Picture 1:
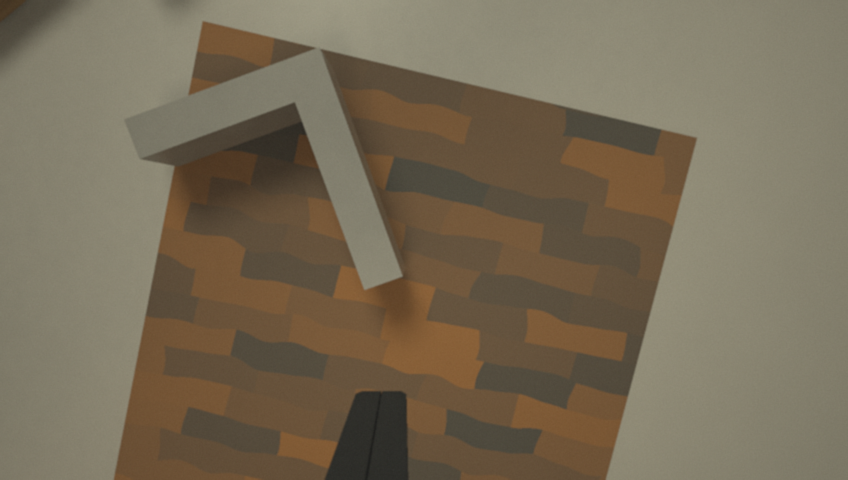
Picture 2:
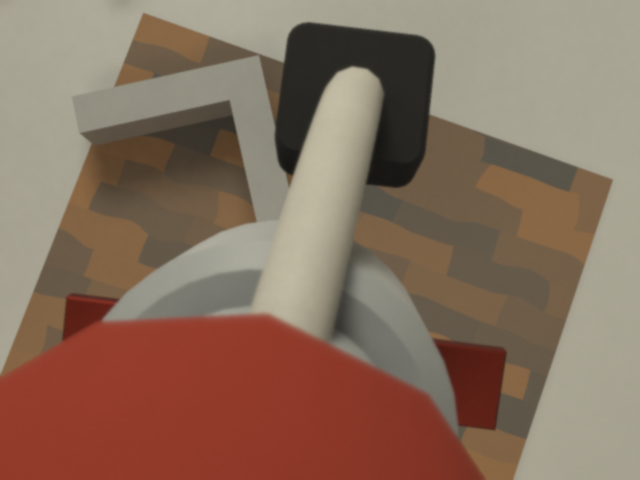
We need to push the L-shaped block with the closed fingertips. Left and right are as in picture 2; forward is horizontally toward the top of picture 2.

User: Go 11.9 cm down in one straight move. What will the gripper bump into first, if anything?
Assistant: Nothing
